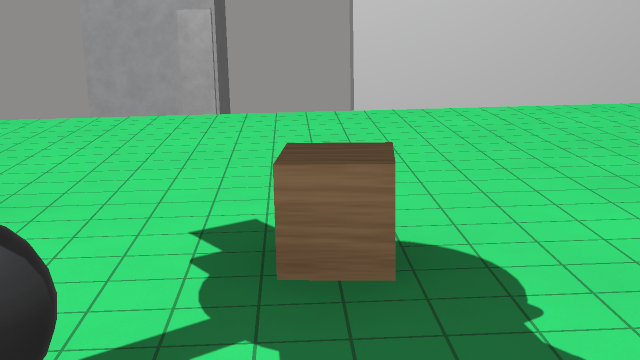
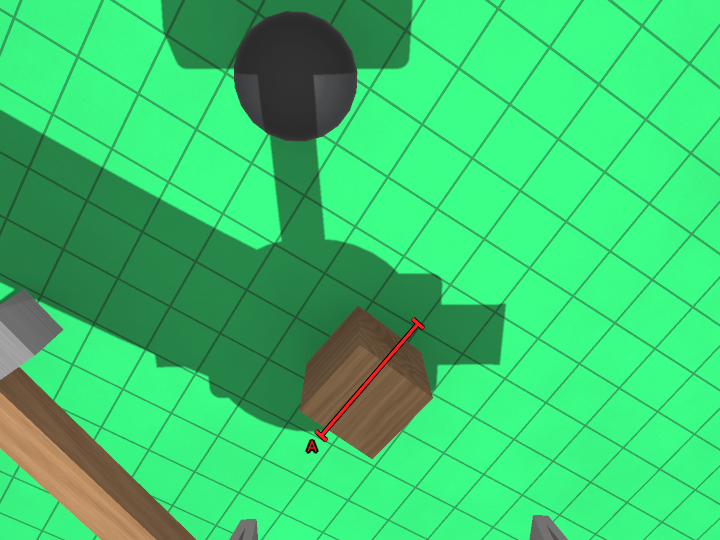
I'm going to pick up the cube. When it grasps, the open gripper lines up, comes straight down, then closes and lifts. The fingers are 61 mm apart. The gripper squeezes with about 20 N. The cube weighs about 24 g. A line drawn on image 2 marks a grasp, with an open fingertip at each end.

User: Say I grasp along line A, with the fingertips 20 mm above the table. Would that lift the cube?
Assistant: Yes.
